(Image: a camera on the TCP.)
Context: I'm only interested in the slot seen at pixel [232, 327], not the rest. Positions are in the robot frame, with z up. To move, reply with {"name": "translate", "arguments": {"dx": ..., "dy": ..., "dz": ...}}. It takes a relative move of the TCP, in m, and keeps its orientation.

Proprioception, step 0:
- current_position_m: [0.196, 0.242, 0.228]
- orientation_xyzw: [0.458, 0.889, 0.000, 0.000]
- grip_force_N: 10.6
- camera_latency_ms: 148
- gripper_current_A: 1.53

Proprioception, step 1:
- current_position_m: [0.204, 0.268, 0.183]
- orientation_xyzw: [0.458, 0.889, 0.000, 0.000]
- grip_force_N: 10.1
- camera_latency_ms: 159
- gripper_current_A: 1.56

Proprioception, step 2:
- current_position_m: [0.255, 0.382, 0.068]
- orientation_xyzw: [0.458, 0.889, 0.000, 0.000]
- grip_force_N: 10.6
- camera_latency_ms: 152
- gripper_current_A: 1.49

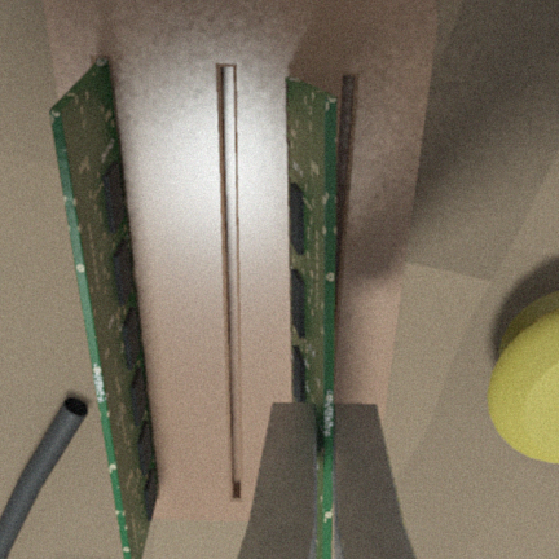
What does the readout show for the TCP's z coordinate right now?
0.068
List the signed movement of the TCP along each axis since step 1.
[0.051, 0.114, -0.115]
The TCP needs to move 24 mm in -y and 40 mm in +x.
{"name": "translate", "arguments": {"dx": 0.040, "dy": -0.024, "dz": 0.000}}
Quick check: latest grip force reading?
10.6 N
